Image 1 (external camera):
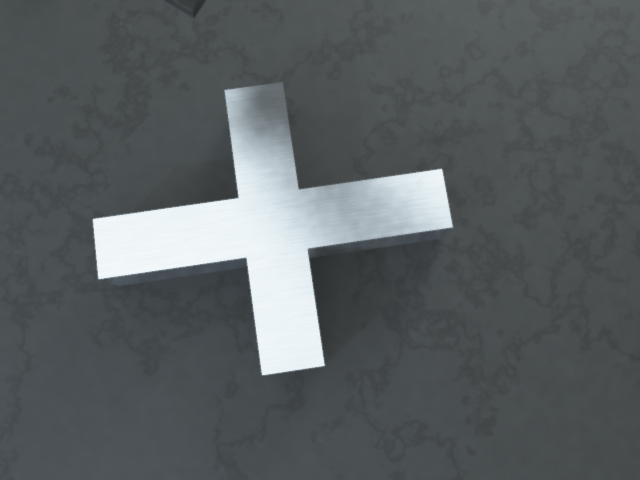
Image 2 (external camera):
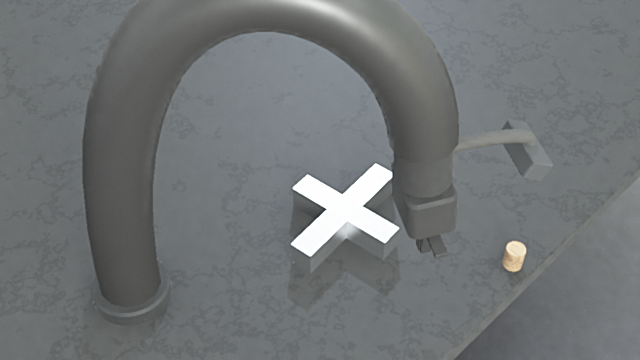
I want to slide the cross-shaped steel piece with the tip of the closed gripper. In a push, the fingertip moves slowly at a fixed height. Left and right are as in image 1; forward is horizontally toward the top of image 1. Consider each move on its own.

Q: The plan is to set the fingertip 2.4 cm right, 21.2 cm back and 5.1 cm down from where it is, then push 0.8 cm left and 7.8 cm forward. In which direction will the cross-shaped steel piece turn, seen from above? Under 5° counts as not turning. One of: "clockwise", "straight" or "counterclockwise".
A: counterclockwise

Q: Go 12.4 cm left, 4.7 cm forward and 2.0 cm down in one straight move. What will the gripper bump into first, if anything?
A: Nothing

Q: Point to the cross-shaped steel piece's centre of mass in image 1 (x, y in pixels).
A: [275, 229]

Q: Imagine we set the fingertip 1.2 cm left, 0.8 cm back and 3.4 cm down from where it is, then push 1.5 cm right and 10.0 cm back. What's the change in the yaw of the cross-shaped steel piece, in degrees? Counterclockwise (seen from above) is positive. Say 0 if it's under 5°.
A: 0

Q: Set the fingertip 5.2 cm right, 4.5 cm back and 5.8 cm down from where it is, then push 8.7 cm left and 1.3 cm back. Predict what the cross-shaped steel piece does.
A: It slides, and turns counterclockwise by about 35° (seen from above).
